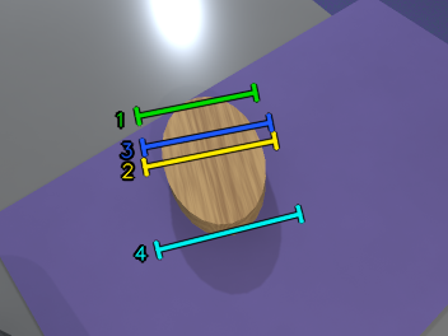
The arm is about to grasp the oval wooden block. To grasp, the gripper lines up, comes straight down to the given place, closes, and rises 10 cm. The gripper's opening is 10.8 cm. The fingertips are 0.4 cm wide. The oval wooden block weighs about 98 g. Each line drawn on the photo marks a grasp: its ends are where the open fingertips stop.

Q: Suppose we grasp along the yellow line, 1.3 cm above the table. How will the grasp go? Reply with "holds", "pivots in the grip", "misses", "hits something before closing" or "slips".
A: holds
